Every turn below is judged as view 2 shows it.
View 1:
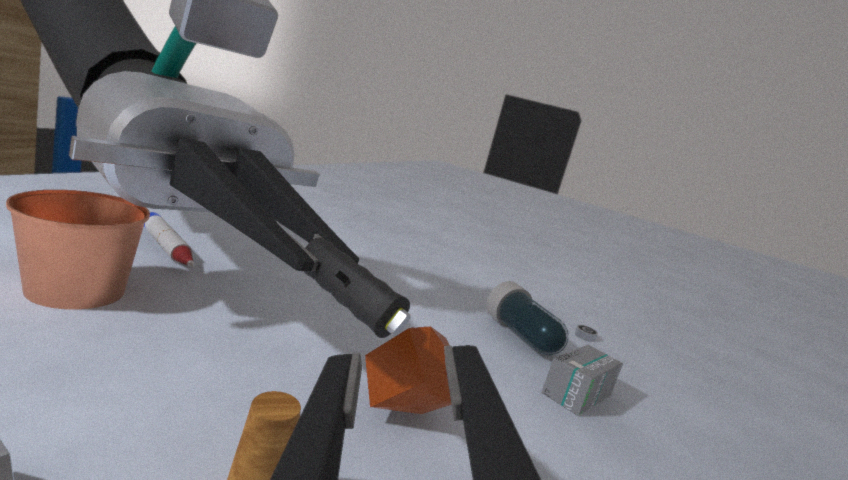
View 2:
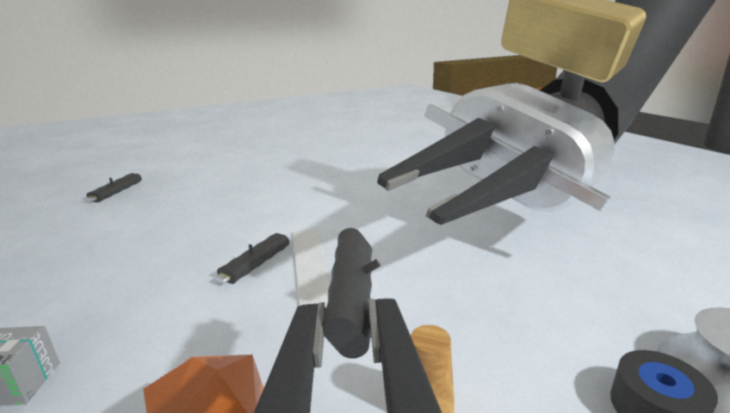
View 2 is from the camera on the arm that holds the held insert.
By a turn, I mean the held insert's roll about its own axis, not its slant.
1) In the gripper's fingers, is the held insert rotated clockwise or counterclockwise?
counterclockwise
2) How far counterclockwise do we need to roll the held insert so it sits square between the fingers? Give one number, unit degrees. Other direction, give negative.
-32
